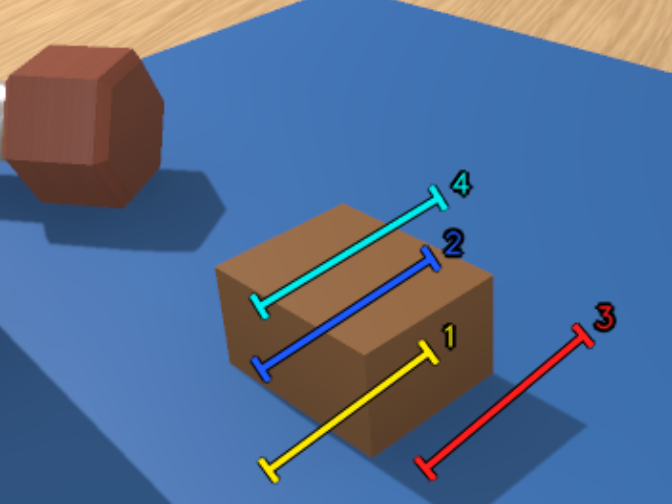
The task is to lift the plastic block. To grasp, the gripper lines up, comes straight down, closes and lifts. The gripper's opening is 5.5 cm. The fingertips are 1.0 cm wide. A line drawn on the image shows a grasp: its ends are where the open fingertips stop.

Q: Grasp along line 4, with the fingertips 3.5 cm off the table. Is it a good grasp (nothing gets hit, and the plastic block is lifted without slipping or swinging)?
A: No.
